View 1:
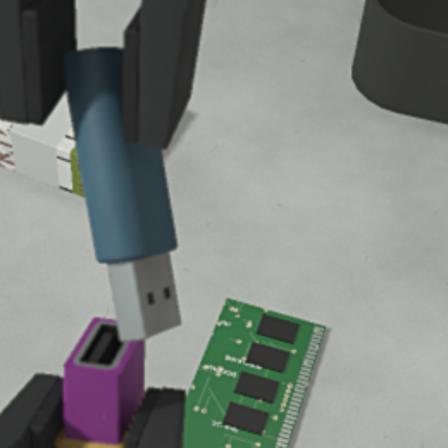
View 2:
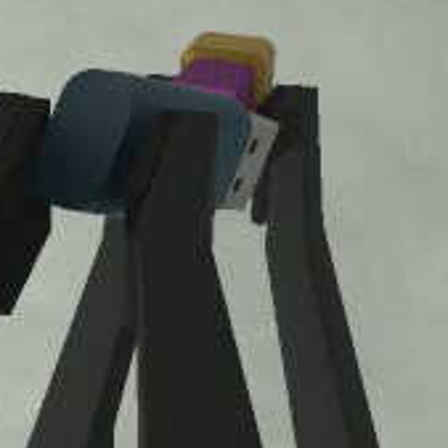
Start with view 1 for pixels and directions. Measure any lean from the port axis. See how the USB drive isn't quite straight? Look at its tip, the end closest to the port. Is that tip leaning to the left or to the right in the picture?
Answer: Right
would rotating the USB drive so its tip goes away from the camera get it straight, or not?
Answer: yes
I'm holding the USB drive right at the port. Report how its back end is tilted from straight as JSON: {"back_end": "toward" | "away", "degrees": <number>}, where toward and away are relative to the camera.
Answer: {"back_end": "away", "degrees": 22.3}
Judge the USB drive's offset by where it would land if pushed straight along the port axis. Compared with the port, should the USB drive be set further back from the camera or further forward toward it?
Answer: Further back
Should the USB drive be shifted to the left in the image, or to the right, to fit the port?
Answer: It should be shifted to the left.
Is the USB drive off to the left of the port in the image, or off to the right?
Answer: It's off to the right.
